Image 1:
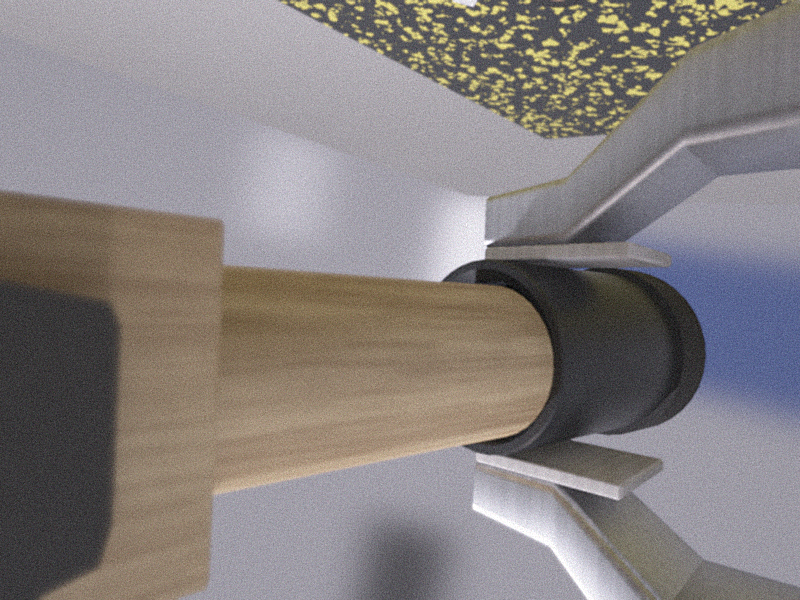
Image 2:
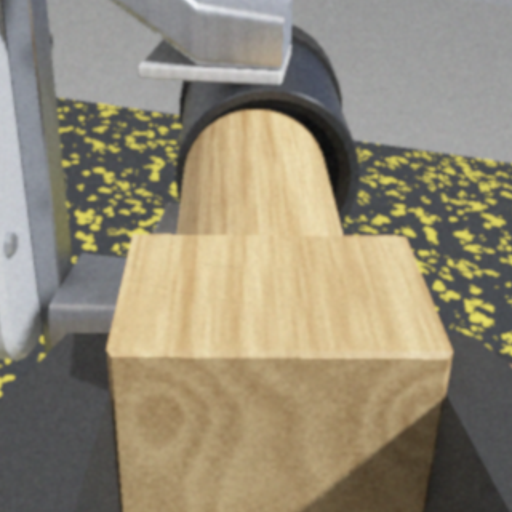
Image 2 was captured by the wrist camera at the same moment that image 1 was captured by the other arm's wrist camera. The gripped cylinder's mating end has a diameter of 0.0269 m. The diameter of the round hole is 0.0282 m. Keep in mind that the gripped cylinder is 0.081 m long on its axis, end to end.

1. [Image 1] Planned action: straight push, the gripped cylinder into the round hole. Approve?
Not yet. Move the gripped cylinder 0.9 mm up in the image and 2.4 mm away from the camera. Then push it straight in.
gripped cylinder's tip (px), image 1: [489, 360]
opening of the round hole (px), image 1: [479, 355]
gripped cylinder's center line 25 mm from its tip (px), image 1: [379, 366]
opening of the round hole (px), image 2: [267, 179]
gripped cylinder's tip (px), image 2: [254, 177]
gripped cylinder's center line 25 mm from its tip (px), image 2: [258, 237]
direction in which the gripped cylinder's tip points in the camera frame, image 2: [0.00, -0.48, 0.88]
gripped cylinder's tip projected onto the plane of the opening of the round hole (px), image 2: [254, 177]
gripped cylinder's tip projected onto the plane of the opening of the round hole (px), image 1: [489, 360]
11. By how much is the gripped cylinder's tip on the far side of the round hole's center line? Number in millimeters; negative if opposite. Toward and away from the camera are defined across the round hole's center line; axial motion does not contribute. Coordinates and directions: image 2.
-0.8
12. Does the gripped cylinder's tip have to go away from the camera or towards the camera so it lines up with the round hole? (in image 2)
away
